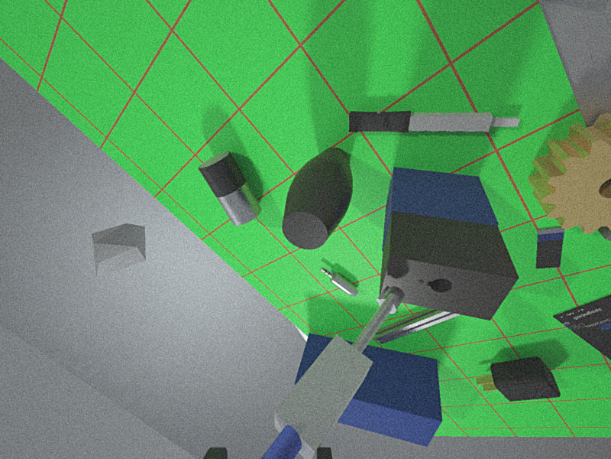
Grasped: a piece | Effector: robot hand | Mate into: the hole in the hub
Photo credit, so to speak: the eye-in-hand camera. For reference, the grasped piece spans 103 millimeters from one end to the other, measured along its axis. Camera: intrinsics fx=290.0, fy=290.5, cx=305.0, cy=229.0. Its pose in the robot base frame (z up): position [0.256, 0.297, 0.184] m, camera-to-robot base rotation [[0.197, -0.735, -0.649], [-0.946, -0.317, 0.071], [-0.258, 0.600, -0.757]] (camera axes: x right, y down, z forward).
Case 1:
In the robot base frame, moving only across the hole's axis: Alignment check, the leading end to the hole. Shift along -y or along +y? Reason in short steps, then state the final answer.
Move right ≈ 18.4 mm, along [0.45, -0.89, 0.00]
Move farther from the camera ≈ 0.6 mm, along [-0.89, -0.45, 0.00]
y: 18.4 × -0.89 + 0.6 × -0.45 = -16.6 mm
=> -y

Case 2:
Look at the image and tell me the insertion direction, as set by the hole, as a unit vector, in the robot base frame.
[0.00, 0.00, -1.00]

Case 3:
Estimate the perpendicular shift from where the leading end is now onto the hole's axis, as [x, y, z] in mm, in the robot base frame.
[7.7, -16.7, 0.0]

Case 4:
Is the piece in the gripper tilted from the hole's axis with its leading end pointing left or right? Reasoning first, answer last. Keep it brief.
Leading end at (396, 293)
50 mm back along its center line: (331, 383)
If it were straight, that would be at (393, 415)
The difference has a component of 61.6 px left
At about 3.11 px/mm, that's 61.6 / 3.11 = 19.8 mm
Its tail end leans asin(19.8 / 50) = 23° that way, so its leading end points right
=> right

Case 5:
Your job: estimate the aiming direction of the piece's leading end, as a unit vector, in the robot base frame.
[0.08, -0.40, -0.91]

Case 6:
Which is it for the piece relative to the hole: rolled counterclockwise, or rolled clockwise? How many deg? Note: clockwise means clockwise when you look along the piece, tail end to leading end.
clockwise, 5°

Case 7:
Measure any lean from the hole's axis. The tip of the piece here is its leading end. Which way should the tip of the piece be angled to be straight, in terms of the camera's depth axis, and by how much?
Toward the camera, 7°

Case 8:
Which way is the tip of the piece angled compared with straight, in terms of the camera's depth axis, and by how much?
Away from the camera, 7°

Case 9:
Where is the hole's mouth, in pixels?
(441, 285)

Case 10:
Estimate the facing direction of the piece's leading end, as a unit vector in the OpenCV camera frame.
[0.63, -0.48, 0.61]

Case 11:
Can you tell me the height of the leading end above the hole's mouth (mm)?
5.4 mm

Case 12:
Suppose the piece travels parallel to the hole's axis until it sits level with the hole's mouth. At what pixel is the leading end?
(397, 283)
